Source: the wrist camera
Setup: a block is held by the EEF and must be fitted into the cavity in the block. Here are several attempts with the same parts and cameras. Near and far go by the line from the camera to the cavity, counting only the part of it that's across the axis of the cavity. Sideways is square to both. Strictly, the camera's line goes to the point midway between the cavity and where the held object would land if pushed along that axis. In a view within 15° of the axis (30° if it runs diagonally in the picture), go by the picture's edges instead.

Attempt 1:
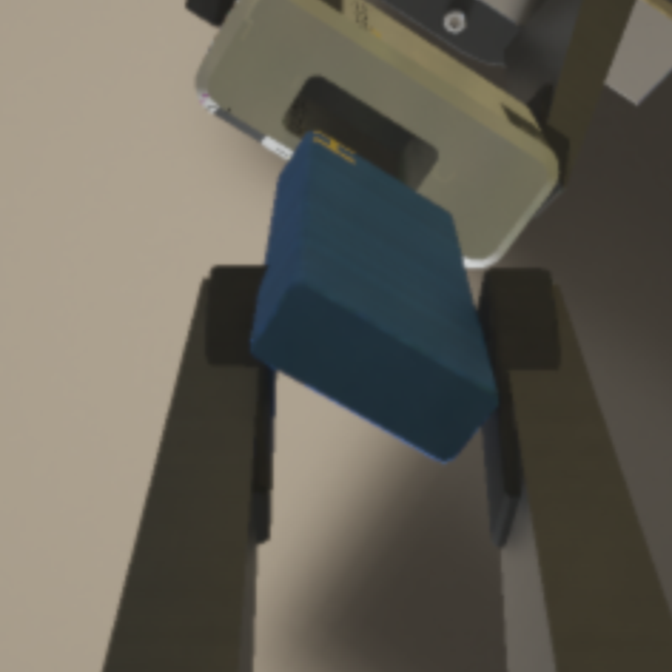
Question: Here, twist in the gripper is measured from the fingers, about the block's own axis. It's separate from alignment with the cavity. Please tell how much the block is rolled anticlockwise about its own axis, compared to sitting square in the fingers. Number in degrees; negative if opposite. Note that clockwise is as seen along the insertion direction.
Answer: -31.6
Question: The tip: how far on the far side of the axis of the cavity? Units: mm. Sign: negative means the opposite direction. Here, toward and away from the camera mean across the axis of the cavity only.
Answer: 0.2
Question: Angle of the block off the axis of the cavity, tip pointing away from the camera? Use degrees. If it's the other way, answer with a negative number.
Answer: 0.0
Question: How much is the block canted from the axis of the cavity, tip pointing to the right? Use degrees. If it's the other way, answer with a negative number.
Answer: -0.1
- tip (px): (365, 199)
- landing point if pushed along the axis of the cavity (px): (362, 140)

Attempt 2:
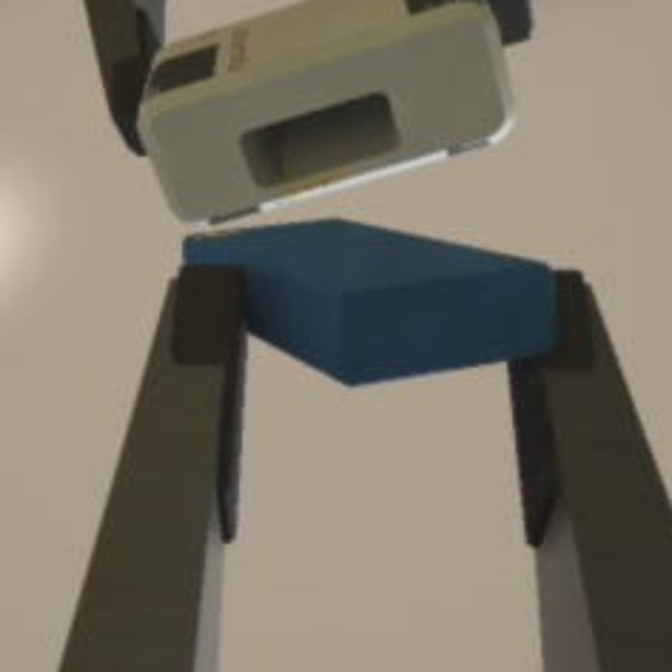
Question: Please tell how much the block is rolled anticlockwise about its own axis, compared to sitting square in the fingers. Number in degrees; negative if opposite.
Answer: 4.5
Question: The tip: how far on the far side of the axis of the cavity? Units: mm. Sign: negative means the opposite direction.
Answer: 3.4
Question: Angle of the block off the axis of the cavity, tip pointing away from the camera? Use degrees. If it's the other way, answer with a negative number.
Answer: 19.8
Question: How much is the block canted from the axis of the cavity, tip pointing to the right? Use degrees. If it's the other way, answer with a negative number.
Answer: -21.3
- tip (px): (266, 259)
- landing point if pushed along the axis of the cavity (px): (267, 164)

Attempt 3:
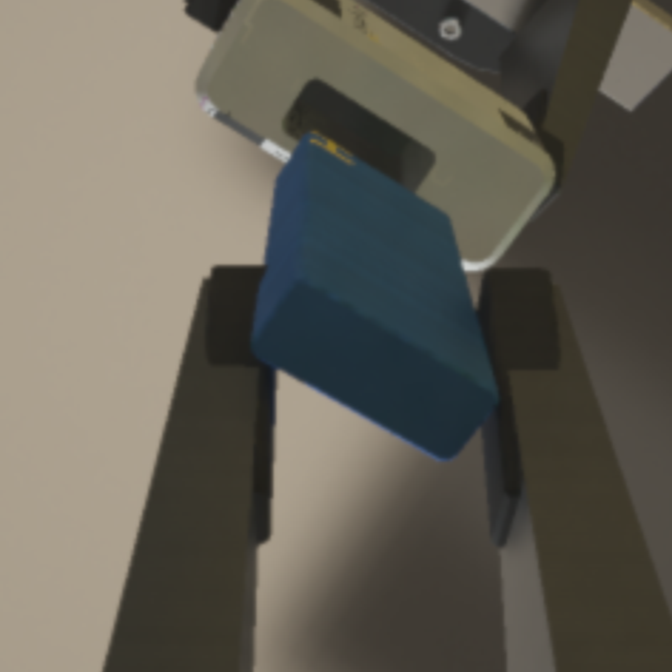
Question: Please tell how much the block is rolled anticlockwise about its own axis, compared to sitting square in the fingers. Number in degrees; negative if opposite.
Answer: -31.7
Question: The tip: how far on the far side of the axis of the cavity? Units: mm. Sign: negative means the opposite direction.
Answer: -0.3
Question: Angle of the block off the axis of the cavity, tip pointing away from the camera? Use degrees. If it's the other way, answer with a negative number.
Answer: -0.1
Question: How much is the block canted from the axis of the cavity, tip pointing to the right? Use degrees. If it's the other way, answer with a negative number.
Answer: -0.2
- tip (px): (363, 201)
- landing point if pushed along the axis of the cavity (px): (359, 140)

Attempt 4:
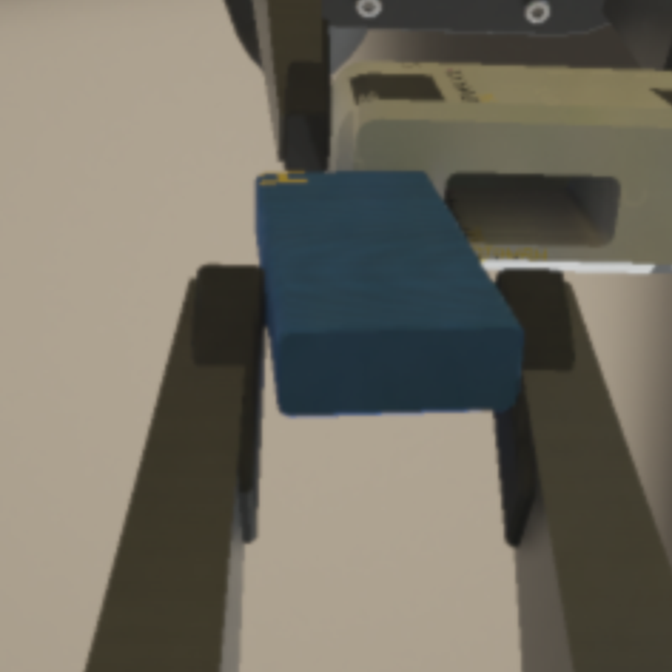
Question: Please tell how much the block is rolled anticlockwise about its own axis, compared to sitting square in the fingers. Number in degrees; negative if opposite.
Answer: 0.0
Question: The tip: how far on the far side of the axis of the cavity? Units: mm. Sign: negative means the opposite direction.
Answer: -11.2
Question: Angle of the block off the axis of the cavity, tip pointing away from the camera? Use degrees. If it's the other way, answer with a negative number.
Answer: -1.5
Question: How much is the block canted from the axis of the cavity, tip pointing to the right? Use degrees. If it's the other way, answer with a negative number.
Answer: -3.3
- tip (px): (341, 204)
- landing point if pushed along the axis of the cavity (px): (340, 197)

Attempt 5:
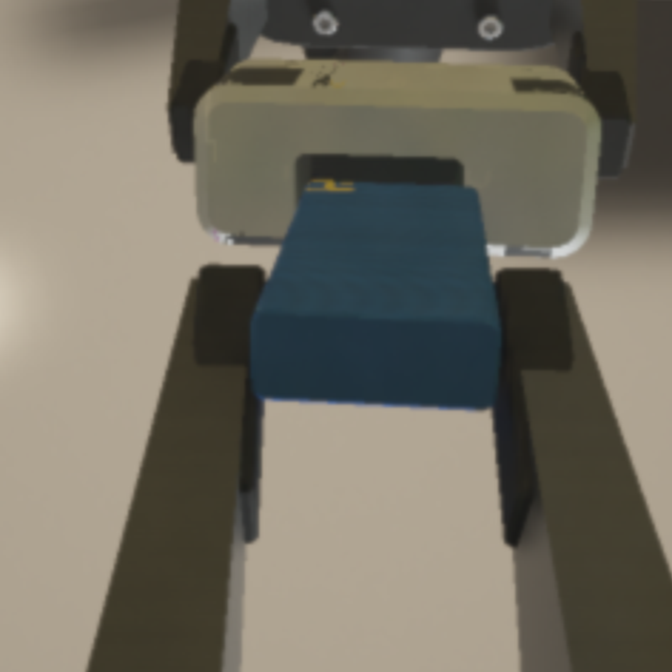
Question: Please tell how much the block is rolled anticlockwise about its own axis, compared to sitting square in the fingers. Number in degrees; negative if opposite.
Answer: -0.1
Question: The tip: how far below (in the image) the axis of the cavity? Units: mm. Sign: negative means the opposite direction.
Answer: 0.8
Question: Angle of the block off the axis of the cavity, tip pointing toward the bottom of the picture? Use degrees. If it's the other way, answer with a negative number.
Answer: 0.0
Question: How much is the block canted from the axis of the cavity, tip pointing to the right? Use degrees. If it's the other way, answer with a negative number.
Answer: 0.0
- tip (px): (390, 216)
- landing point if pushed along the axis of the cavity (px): (392, 196)

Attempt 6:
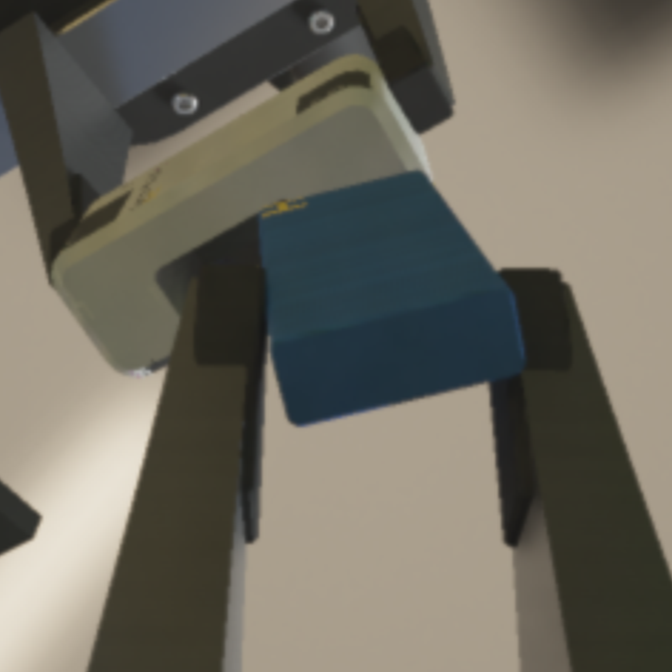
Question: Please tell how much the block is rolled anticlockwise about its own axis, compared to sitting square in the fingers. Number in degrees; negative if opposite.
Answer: 13.7
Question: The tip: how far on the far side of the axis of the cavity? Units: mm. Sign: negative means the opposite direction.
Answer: -11.7
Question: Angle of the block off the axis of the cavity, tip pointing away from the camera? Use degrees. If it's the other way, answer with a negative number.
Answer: 3.6
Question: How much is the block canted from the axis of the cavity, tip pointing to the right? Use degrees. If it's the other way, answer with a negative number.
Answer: -4.6
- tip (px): (347, 220)
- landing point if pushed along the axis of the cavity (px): (347, 194)

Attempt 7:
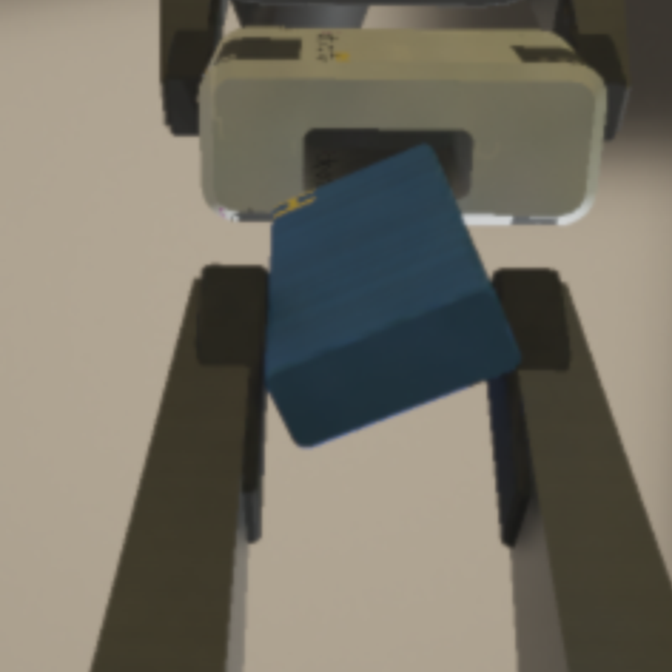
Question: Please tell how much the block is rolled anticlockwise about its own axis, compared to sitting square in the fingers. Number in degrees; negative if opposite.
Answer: 24.0
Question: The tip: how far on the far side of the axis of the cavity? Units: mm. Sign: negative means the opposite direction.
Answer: 1.6
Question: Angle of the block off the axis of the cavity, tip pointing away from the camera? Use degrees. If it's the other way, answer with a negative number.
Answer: 0.0
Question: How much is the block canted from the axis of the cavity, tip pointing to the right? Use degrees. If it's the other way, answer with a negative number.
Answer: -1.7
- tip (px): (361, 205)
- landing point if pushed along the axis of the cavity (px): (359, 179)

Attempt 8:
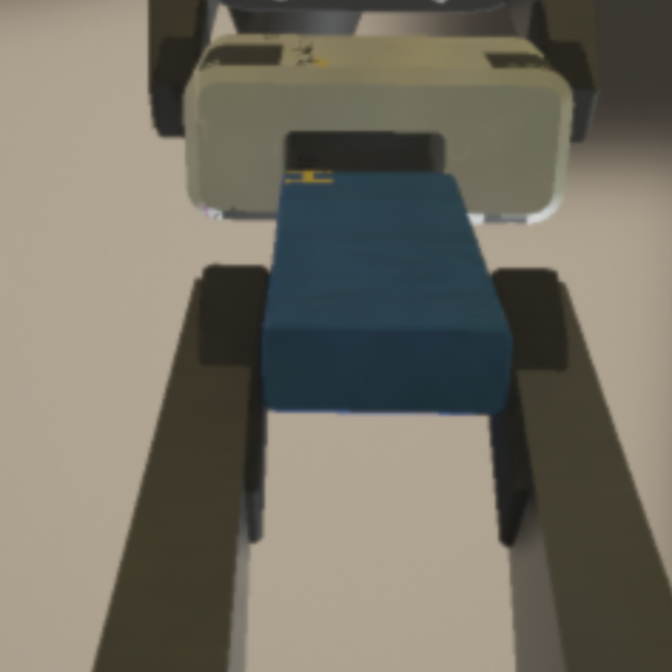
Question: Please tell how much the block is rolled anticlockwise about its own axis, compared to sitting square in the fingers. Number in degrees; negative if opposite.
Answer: 0.0
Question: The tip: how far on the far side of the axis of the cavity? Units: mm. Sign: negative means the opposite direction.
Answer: 0.0
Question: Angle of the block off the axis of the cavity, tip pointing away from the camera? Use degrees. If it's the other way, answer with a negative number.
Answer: 0.0
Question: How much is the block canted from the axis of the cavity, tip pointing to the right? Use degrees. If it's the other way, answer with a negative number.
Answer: 0.0
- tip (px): (368, 205)
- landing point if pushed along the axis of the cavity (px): (363, 165)
